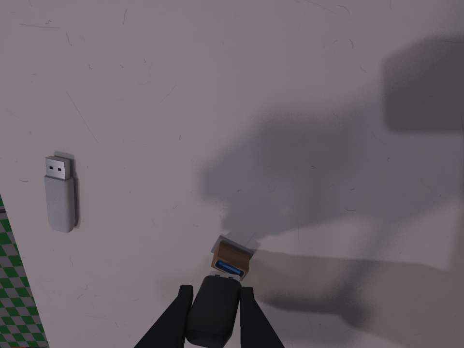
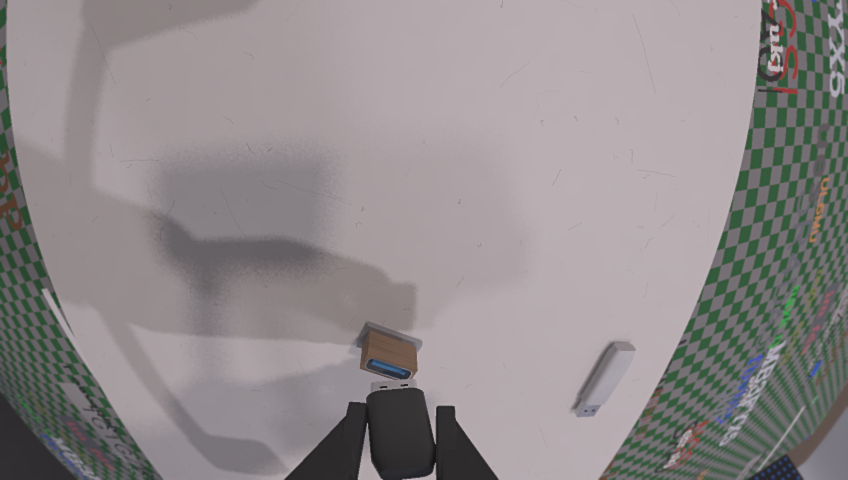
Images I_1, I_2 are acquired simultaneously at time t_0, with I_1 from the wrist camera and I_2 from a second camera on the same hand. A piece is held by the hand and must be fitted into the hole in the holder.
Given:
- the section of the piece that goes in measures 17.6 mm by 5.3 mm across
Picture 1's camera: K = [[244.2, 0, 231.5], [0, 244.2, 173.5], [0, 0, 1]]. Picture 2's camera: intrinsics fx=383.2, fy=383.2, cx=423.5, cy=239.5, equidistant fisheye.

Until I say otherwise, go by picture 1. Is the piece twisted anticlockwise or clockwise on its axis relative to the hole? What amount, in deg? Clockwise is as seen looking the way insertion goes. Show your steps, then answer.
Across its tip, its midline runs from [210, 274] to [240, 279]
Matched to the hole, that would run from [211, 268] to [238, 284]
So it's rolled about 26° anticlockwise
So: anticlockwise, 26 deg
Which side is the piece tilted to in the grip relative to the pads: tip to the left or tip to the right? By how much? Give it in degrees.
right, 11 deg
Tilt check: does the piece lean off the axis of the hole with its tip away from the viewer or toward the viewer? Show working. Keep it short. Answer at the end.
If it were straight, the piece would be seen about 44° from end-on
It's seen about 42° from end-on
Its back end leans 44 - 42 = 2° toward the viewer, so its tip points away from the viewer
So: away
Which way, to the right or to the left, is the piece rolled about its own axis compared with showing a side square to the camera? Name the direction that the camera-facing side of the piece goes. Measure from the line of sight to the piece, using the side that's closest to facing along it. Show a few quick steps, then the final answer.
Across its tip, its midline runs from [210, 274] to [240, 279]
Square to the camera, that would run from [210, 271] to [239, 281]
So it's rolled about 14° to the left
So: left
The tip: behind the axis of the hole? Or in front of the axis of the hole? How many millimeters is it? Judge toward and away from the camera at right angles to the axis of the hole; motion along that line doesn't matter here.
in front, 0.7 mm
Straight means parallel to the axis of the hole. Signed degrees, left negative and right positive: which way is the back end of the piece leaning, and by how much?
-6°
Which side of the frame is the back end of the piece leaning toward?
Left
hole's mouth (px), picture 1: [229, 269]
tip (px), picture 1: [225, 276]
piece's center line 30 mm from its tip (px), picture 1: [210, 321]
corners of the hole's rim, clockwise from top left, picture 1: [218, 259], [245, 272], [240, 278], [214, 265]
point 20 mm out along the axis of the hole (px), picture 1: [225, 296]
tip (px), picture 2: [393, 384]
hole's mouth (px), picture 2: [388, 369]
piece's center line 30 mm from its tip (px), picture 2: [403, 450]
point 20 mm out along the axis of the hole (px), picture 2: [388, 408]
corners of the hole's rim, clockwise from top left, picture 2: [370, 357], [412, 371], [406, 381], [364, 367]
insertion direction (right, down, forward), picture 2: [-0.06, -0.43, 0.90]
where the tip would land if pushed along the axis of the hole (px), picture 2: [393, 371]
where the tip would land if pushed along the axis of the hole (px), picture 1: [226, 267]
